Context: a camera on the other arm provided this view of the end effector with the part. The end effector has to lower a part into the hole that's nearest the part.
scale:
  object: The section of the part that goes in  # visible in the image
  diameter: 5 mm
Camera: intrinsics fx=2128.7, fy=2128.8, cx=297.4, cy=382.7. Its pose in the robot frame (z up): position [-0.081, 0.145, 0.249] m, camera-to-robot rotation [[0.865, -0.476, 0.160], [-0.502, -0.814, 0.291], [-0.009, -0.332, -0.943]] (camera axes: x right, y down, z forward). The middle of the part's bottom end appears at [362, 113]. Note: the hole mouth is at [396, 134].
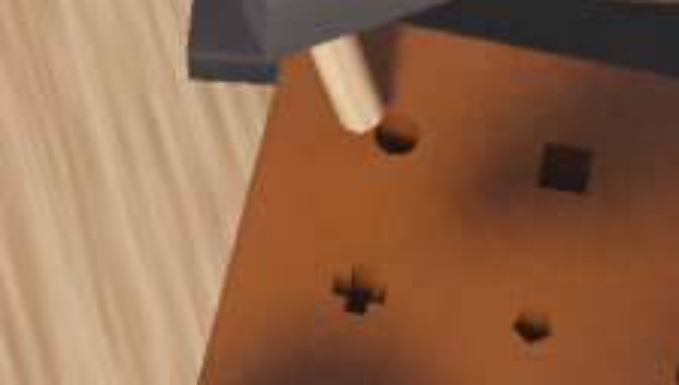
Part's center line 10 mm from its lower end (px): [342, 65]
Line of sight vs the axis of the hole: 26°
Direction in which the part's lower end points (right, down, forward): [0.24, 0.40, 0.88]
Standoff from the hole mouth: 3 mm
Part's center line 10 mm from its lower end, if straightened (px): [364, 71]
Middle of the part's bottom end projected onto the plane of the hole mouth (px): [361, 127]

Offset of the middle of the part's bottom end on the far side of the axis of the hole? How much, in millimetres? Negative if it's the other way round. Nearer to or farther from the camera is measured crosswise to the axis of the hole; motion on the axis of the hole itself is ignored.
1

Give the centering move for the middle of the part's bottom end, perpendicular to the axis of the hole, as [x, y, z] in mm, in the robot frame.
[3.0, -2.7, 0.0]

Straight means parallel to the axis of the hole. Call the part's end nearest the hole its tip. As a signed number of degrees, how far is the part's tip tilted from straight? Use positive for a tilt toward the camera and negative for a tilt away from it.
+4°

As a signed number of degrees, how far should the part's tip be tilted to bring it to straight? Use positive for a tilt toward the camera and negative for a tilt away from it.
-4°

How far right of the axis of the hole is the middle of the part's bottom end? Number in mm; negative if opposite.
-4

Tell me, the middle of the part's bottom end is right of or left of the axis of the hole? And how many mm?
Left, 4 mm

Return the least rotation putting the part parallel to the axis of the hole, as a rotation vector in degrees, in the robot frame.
[11, 9, 0]

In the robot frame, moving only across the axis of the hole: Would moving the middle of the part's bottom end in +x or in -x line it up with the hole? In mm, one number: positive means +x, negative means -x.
3

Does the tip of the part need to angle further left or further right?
Further left

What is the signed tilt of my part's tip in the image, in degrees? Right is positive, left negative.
14°
